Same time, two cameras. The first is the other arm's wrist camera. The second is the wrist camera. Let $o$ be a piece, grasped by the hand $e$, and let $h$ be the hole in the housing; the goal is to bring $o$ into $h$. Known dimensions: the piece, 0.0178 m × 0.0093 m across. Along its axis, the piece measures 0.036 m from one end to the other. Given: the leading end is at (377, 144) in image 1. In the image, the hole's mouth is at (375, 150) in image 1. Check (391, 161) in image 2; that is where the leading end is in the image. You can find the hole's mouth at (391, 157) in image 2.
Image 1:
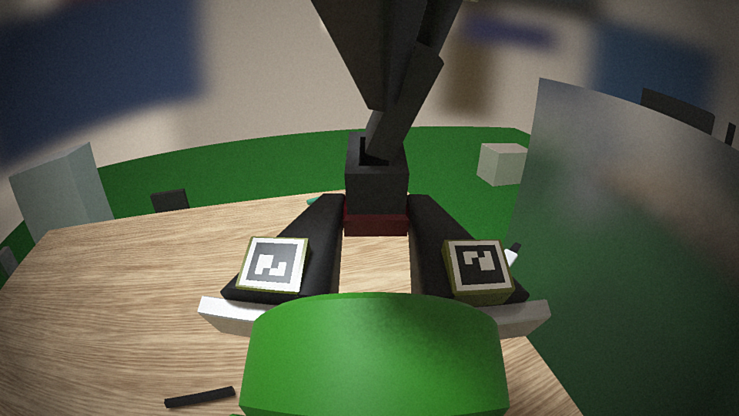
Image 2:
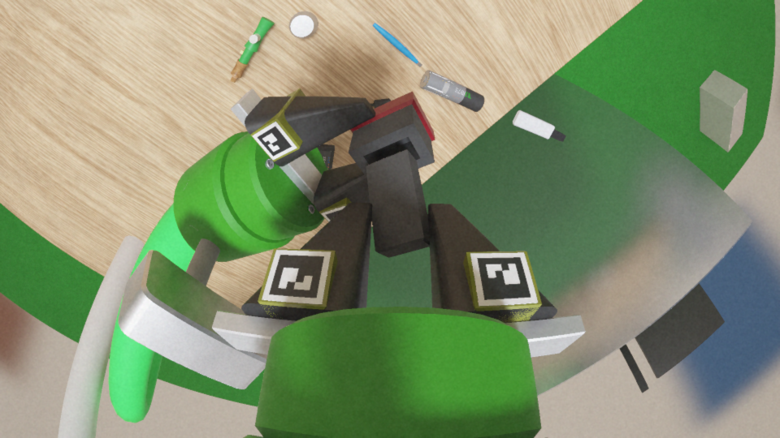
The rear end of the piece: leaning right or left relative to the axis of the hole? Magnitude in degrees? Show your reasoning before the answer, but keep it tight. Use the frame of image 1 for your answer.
Leading end at (377, 144)
30 mm back along its center line: (415, 65)
If it were straight, that would be at (378, 57)
The difference has a component of 37.1 px right
At about 3.42 px/mm, that's 37.1 / 3.42 = 10.8 mm
Its rear end leans asin(10.8 / 30) = 21° that way, so its leading end points left
Answer: right, 21°

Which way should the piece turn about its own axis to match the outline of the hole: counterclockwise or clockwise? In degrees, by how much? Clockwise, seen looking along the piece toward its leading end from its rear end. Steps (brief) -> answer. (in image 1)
Across its leading end, its midline runs from (366, 141) to (387, 148)
Matched to the hole, that would run from (366, 141) to (387, 148)
So it's rolled about 0°
Answer: 0°

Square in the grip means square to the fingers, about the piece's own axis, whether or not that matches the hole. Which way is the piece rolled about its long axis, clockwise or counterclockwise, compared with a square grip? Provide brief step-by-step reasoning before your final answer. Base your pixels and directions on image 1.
Across its leading end, its midline runs from (366, 141) to (387, 148)
Square in the fingers, that would run from (367, 139) to (387, 150)
So it's rolled about 26° counterclockwise
Answer: counterclockwise

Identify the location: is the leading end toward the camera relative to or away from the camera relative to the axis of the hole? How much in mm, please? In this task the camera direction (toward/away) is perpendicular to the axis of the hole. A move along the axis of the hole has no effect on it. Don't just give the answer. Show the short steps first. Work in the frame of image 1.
Image 1: leading end at (377, 144), hole at (375, 150)
Image 2: leading end at (391, 161), hole at (391, 157)
Let g be the gap along the axis, d the offset away from image 1's camera, and s the offset to the right in image 1
s ≈ 0.5 mm
In image 1 it looks 1.7 mm out along the axis: 0.86 g + 0.51 d = 1.7
In image 2 it looks -0.2 mm across the axis (right is positive): 0.89 d + 0.46 s = -0.2
Solving: g = 2.3 mm, d = -0.5 mm
Answer: toward, 0.5 mm

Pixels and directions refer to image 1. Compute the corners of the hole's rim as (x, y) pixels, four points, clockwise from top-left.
(360, 136), (390, 136), (394, 165), (358, 165)

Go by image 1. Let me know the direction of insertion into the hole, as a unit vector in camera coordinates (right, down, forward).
[0.00, 0.74, 0.67]

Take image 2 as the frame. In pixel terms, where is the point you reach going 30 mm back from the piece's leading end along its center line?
(402, 232)

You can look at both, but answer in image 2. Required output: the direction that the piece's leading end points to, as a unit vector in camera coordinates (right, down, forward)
[-0.13, -0.91, 0.40]

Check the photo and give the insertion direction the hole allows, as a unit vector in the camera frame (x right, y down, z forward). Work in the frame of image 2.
[0.02, -0.73, 0.69]

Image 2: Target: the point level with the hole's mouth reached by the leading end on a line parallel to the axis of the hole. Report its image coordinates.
(391, 158)

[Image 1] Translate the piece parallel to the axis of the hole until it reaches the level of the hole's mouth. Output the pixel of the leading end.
(377, 150)
